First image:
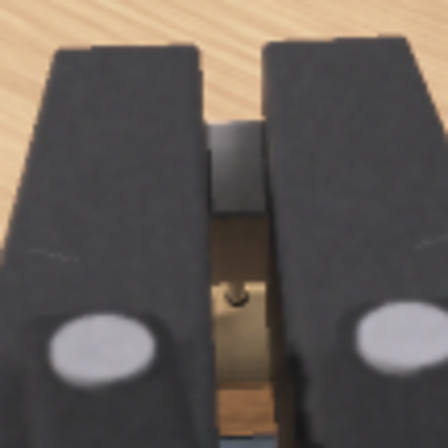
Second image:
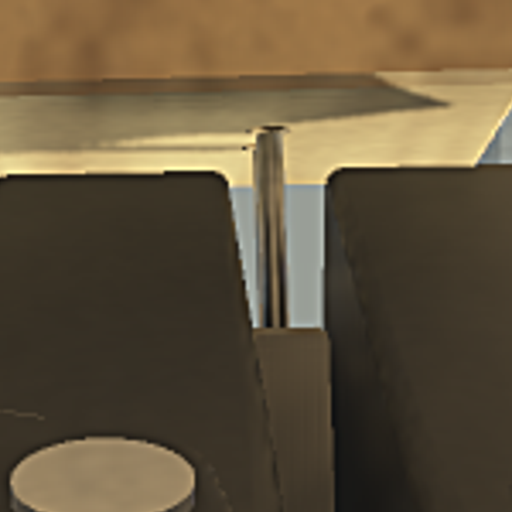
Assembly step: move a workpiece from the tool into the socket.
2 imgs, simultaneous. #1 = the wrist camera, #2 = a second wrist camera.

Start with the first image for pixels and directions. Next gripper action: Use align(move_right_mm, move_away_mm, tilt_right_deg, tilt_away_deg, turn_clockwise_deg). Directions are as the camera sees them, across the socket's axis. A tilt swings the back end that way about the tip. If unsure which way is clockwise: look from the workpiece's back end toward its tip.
align(0.0, 0.0, 0, 0, 0)
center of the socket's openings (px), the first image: [236, 278]
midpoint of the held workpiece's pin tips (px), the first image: [235, 278]
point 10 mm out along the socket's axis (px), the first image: [236, 229]
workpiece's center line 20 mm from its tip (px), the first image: [237, 171]
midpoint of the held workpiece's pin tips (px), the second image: [267, 143]
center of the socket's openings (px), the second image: [266, 139]
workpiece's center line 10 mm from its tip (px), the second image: [276, 399]
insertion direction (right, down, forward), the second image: [-0.02, -0.99, 0.17]
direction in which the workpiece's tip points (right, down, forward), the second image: [-0.02, -0.98, 0.17]
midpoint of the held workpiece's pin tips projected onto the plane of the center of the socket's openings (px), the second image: [267, 139]
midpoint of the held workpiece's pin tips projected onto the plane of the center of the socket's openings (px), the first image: [235, 278]
